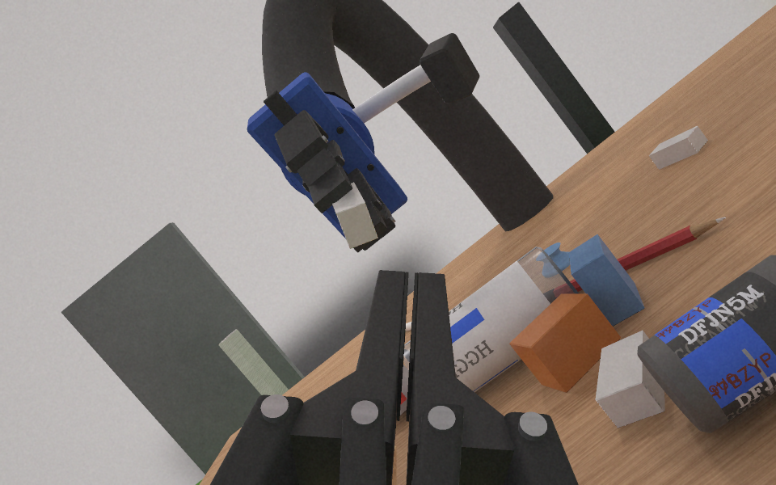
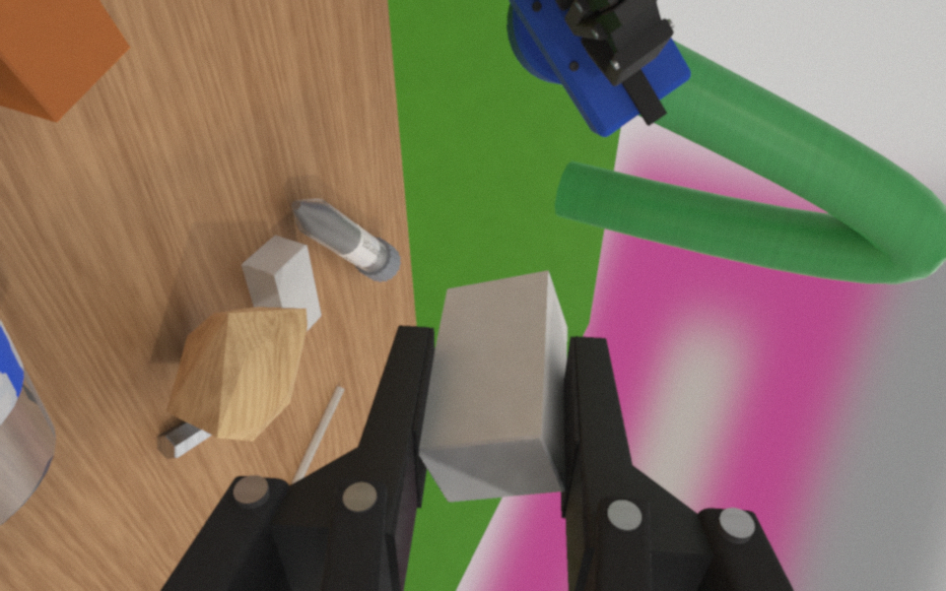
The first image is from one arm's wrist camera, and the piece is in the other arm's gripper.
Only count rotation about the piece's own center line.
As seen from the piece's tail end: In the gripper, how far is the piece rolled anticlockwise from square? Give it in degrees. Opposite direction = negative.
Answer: 19
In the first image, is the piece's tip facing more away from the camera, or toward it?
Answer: toward
